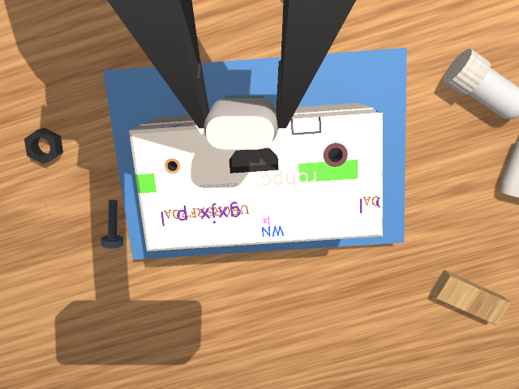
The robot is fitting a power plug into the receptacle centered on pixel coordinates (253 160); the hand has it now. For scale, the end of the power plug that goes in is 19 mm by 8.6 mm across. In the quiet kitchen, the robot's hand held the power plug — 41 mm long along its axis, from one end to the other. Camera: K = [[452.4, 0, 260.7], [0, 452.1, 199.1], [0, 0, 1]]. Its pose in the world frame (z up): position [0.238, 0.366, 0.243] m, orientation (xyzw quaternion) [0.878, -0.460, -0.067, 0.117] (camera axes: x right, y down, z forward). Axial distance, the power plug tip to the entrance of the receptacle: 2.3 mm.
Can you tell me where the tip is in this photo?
[244, 106]
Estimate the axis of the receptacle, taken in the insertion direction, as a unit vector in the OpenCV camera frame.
[0.01, -0.27, 0.96]
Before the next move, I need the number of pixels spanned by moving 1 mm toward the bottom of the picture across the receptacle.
2.5
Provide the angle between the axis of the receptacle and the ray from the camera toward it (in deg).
10.6
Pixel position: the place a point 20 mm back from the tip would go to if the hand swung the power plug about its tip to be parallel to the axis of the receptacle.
[242, 110]
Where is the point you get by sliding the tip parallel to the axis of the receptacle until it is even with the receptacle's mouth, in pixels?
[244, 106]
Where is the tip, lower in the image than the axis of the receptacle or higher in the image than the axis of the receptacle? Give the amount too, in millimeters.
21 mm higher
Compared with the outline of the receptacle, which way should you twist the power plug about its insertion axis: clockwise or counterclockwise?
Twist it counterclockwise.
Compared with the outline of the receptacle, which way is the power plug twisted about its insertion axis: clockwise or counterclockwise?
It's twisted clockwise.
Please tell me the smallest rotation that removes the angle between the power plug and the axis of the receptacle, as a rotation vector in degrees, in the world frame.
[-4, 5, 0]
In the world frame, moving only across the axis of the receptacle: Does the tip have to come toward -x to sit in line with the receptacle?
yes
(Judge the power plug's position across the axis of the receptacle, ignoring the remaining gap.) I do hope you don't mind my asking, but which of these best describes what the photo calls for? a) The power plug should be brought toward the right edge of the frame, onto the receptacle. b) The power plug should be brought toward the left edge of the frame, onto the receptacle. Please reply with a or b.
a
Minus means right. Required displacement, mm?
-3 mm
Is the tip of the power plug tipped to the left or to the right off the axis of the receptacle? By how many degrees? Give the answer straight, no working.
0.5° left
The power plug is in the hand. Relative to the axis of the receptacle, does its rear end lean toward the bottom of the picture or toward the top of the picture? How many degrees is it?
6.9° down
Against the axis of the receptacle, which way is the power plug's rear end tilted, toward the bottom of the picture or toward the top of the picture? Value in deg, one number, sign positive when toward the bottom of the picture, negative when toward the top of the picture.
6.9
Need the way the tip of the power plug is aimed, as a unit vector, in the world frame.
[0.09, 0.08, -0.99]
